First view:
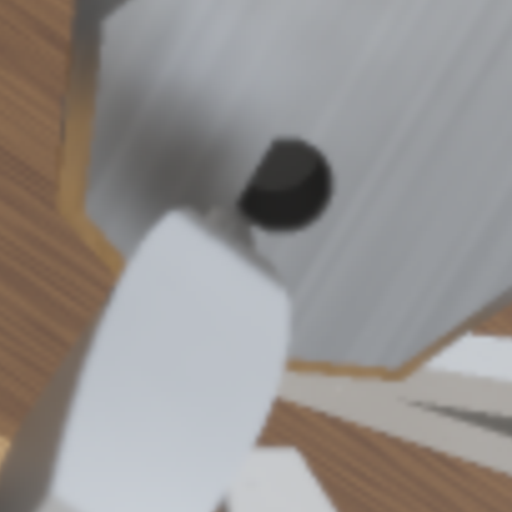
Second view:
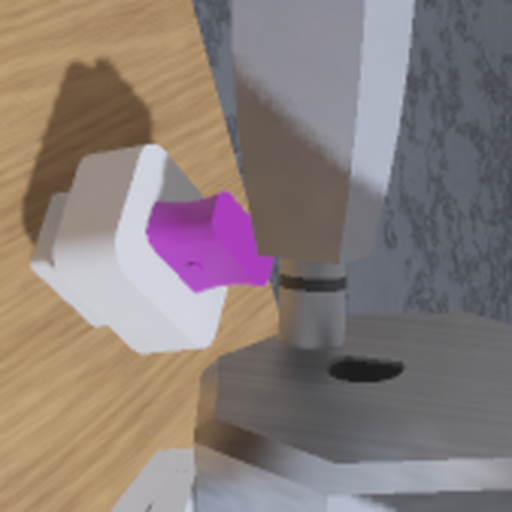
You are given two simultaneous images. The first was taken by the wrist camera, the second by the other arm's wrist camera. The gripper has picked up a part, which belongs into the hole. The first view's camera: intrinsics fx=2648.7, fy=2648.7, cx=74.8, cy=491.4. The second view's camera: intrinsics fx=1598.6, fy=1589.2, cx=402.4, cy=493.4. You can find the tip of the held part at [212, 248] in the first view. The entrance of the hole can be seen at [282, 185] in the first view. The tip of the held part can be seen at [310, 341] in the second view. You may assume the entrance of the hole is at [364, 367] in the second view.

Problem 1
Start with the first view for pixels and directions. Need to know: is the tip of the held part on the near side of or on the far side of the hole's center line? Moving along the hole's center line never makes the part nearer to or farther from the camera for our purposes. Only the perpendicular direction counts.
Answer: Far side
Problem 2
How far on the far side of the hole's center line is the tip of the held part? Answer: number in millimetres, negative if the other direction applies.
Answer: +3.6
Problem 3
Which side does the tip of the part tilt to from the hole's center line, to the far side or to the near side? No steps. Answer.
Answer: Far side
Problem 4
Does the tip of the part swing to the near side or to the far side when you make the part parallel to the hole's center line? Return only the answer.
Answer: Near side
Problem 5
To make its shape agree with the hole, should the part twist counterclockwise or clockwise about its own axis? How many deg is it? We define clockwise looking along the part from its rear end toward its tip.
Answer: 4° counterclockwise
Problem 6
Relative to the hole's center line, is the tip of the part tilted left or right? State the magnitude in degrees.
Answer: 8° right
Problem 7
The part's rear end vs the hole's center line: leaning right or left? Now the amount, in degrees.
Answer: 8° left
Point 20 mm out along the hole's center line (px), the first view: [302, 287]
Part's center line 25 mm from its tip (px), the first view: [168, 352]
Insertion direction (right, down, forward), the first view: [0.00, -0.45, 0.89]
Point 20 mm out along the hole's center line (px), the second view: [361, 163]
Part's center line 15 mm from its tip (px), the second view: [316, 188]
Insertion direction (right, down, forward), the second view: [0.00, 0.89, 0.45]
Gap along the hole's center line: 1.0 mm
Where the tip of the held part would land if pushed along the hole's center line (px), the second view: [310, 351]
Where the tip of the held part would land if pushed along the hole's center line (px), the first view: [212, 243]
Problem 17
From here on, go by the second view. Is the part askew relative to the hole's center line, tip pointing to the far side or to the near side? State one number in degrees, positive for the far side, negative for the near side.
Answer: -10
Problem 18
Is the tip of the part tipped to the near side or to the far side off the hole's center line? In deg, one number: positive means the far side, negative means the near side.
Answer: -10
